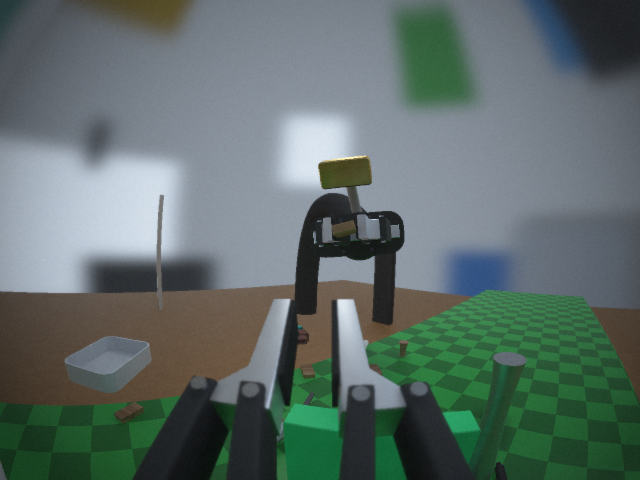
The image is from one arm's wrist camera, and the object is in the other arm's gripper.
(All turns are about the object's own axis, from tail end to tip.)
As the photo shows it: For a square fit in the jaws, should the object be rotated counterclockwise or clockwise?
clockwise
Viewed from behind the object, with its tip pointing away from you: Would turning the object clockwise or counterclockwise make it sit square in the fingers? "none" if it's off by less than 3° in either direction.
counterclockwise
